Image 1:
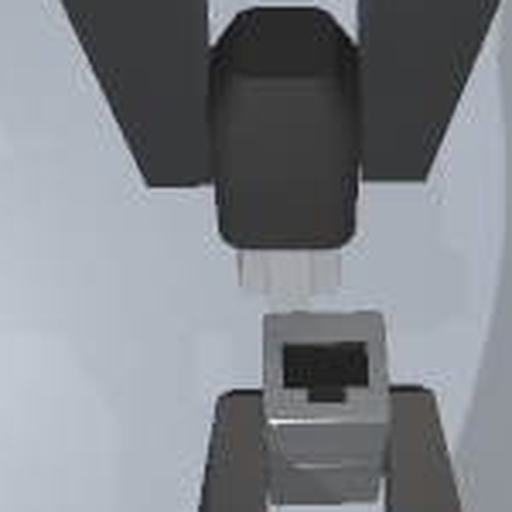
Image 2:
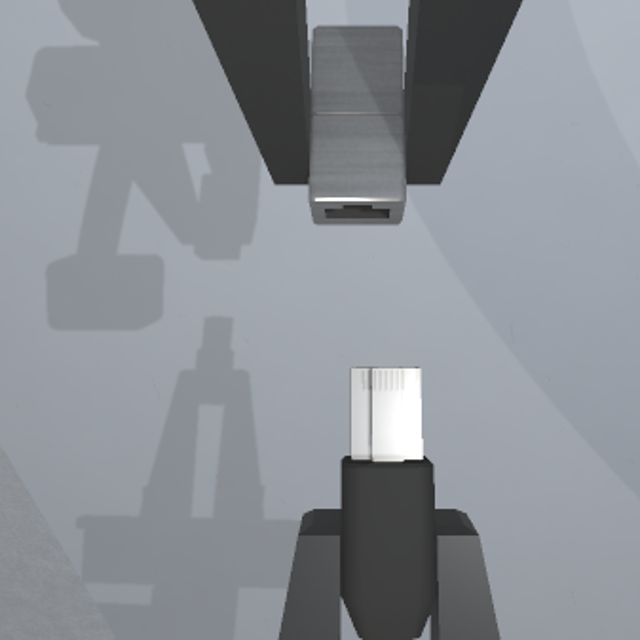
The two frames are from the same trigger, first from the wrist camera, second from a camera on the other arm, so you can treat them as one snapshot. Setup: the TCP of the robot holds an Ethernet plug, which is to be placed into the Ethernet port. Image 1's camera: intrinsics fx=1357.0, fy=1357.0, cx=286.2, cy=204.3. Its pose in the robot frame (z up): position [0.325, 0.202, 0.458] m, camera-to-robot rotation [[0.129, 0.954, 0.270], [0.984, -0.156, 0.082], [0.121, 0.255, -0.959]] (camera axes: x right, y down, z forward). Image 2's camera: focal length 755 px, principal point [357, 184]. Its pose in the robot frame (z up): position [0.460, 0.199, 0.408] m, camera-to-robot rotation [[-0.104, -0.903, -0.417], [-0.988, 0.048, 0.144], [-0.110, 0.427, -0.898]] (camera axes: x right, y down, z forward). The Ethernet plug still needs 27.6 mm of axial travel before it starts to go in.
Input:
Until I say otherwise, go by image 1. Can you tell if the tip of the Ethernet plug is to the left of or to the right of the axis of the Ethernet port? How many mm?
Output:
Left, 4.6 mm
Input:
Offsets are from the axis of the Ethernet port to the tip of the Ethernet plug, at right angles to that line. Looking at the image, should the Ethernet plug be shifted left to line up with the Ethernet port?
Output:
No
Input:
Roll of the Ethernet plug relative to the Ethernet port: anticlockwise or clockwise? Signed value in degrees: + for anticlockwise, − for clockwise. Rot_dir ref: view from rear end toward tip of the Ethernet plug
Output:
-2
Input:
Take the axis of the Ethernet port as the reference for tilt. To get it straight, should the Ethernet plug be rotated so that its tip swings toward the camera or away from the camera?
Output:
Away from the camera
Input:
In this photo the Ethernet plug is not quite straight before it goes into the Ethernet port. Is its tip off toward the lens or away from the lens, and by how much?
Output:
Toward the lens, 4°
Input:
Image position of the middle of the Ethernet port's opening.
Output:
[325, 365]
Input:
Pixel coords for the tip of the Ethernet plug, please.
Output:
[289, 273]
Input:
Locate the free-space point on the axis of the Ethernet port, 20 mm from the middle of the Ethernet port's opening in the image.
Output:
[327, 298]
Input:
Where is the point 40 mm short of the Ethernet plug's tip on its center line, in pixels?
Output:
[282, 48]
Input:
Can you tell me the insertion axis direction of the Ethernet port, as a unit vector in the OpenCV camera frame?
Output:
[0.01, 0.52, 0.86]
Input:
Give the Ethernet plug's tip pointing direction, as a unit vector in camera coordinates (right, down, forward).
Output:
[0.02, 0.58, 0.81]
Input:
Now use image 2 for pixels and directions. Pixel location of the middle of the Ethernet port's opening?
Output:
[357, 213]
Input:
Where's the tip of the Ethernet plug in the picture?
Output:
[384, 366]
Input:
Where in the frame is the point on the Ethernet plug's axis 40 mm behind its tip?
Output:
[388, 624]
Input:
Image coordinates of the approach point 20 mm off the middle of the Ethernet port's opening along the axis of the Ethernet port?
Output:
[357, 322]
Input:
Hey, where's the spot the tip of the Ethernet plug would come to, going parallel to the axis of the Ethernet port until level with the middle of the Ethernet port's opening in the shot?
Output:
[382, 213]
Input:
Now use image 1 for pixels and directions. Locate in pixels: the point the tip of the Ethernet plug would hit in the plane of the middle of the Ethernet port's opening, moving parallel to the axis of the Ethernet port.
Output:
[291, 368]
